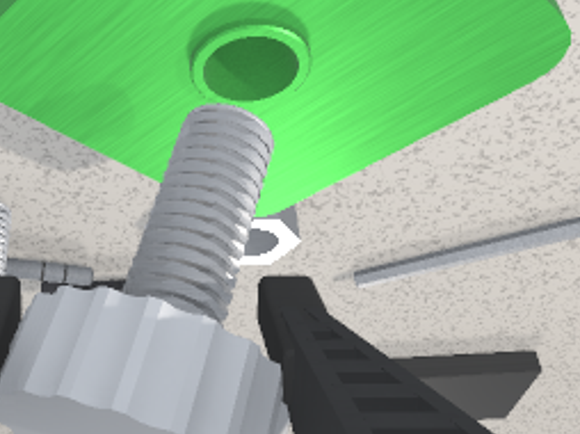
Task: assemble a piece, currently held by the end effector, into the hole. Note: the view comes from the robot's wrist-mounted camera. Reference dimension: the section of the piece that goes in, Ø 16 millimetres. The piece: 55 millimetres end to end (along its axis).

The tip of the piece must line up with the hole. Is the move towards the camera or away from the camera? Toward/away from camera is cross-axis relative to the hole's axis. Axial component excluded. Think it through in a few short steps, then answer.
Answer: Tip at x=229, y=132, hole at x=250, y=70
Gap along the axis ≈ 11.1 mm
Pushed straight in, it lands at x=224, y=83
Its miss has a component of 9.2 px away from the camera
Scale that way ≈ 3.81 px/mm
Offset = 9.2 / 3.81 = 2.4 mm
Final answer: towards

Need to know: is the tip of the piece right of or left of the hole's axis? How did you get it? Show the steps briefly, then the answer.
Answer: Tip at x=229, y=132, hole at x=250, y=70
Gap along the axis ≈ 11.1 mm
Pushed straight in, it lands at x=224, y=83
Its miss has a component of 27.2 px left
Scale that way ≈ 5.76 px/mm
Offset = 27.2 / 5.76 = 4.7 mm
Final answer: left

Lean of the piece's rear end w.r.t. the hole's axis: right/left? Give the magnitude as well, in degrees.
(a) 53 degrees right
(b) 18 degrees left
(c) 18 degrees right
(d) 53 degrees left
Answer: b

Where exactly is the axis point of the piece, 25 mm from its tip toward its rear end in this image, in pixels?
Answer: x=188, y=259

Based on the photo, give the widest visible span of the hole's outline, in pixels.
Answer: 97

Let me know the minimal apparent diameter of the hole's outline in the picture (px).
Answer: 64

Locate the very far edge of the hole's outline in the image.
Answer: x=253, y=101

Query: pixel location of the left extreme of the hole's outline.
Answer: x=203, y=76

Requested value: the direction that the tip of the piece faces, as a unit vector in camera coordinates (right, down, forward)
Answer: [0.31, -0.77, 0.55]

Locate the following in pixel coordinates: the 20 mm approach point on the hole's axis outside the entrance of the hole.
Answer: x=261, y=164

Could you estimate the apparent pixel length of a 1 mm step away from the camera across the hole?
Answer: 3.9
